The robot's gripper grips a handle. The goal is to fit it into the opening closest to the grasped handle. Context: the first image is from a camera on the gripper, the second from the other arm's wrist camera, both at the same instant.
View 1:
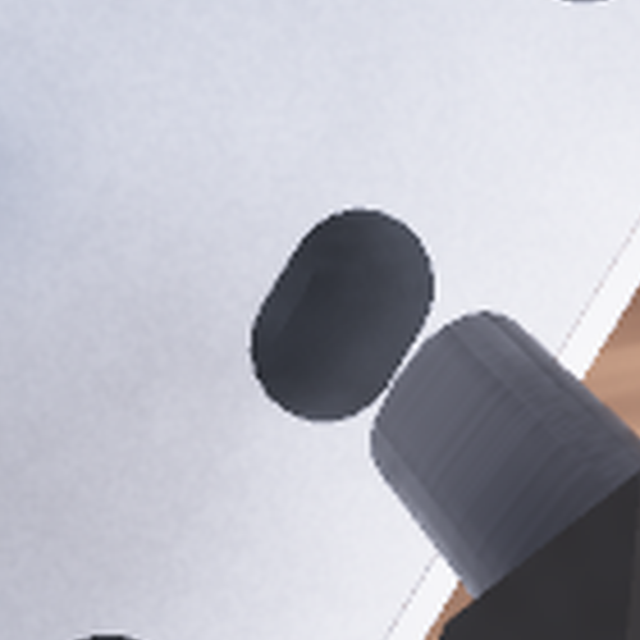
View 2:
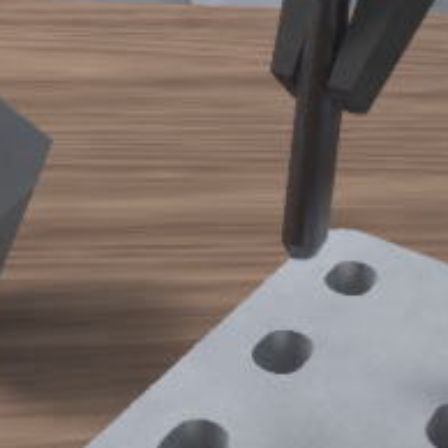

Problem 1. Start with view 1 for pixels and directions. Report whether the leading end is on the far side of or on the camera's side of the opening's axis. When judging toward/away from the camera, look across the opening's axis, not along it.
camera's side
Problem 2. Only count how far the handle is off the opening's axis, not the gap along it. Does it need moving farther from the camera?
Yes.
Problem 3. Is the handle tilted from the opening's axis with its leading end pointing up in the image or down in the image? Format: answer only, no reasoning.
up
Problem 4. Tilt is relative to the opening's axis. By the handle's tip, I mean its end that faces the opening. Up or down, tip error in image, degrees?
Up 13°
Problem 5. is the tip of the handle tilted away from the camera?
no
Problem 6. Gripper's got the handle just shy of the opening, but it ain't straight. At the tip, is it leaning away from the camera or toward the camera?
Toward
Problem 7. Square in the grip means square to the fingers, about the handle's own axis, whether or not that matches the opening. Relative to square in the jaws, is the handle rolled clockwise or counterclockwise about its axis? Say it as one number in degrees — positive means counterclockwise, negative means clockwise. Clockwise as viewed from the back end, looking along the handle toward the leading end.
-1
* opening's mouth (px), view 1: [343, 316]
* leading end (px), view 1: [434, 382]
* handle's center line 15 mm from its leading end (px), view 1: [512, 469]
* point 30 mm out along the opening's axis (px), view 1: [476, 359]
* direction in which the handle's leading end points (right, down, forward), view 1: [-0.33, -0.45, 0.83]
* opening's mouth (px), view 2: [283, 351]
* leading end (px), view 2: [302, 254]
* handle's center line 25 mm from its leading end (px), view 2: [314, 148]
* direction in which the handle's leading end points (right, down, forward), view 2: [-0.10, 0.98, 0.19]
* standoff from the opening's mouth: 25.8 mm
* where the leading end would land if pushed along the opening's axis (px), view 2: [288, 346]
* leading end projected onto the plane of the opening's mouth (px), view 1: [326, 341]
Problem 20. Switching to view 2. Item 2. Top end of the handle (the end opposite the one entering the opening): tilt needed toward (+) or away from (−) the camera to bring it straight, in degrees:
14°
